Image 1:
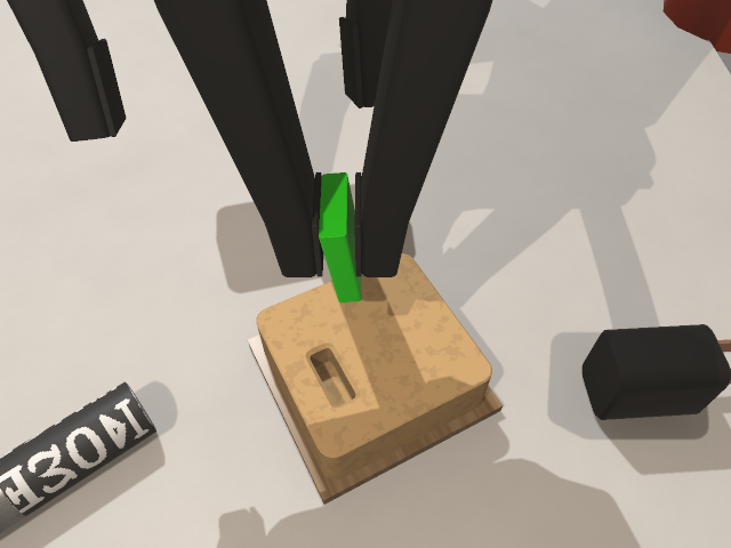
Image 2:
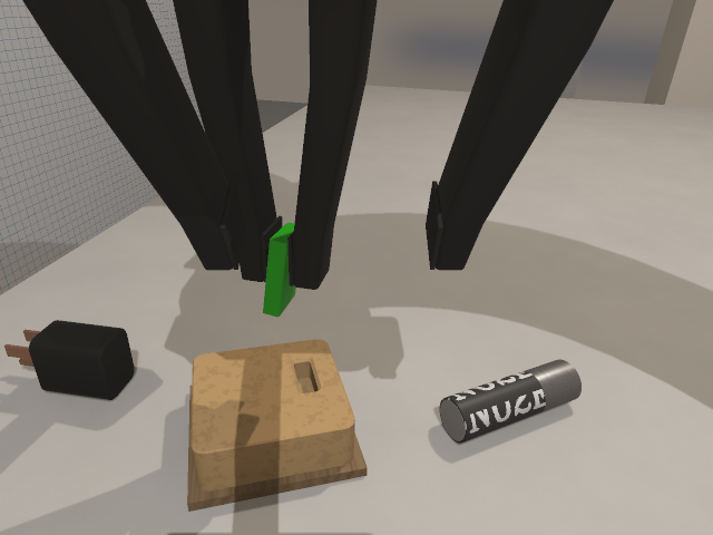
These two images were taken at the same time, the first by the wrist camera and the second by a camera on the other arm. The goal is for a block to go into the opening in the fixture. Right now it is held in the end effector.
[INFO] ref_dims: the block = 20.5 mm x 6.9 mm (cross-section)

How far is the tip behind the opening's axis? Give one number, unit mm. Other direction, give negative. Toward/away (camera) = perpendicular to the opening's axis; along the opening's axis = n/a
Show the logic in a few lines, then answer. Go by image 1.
Image 1: tip at (350, 271), opening at (332, 374)
Image 2: tip at (279, 303), opening at (305, 374)
Let g be the gap along the axis, d the offset away from image 1's camera, and s the offset to the right in image 1
s ≈ 7.7 mm
In image 1 it looks 28.6 mm out along the axis: 0.46 g + 0.89 d - 0.04 s = 28.6
In image 2 it looks 28.5 mm out along the axis: 0.77 g - 0.62 d + 0.16 s = 28.5
Solving: g = 43.5 mm, d = 10.0 mm
Answer: +10.0
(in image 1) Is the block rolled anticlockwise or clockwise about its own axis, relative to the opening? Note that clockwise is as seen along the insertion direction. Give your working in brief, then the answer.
Across its tip, its midline runs from (338, 272) to (362, 271)
Matched to the opening, that would run from (340, 277) to (360, 266)
So it's rolled about 28° clockwise
Answer: clockwise
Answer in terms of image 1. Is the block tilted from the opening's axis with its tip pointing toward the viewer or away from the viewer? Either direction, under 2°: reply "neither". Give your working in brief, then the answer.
If it were straight, the block would be seen about 37° from end-on
It's seen about 34° from end-on
Its back end leans 37 - 34 = 3° toward the viewer, so its tip points away from the viewer
Answer: away
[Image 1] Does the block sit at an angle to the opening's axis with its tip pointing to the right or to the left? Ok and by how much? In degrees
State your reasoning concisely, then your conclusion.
Tip at (350, 271)
30 mm back along its center line: (334, 206)
If it were straight, that would be at (348, 199)
The difference has a component of 14.5 px to the left
At about 4.0 px/mm, that's 14.5 / 4.0 = 3.6 mm
Its back end leans asin(3.6 / 30) = 7° that way, so its tip points to the right
Answer: 7° right
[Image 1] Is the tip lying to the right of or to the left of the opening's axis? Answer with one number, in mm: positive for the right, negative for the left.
+7.7
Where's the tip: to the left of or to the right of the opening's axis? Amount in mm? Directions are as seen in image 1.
7.7 mm right
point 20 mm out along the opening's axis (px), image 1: (329, 344)
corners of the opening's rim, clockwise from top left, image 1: (308, 354), (329, 344), (357, 395), (335, 405)
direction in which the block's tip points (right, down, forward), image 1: [0.12, 0.54, 0.83]
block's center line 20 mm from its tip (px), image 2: (284, 258)
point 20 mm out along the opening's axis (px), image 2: (304, 338)
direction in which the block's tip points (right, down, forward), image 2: [-0.16, 0.89, 0.43]
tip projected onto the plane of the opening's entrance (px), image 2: (283, 386)
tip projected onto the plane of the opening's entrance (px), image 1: (353, 347)
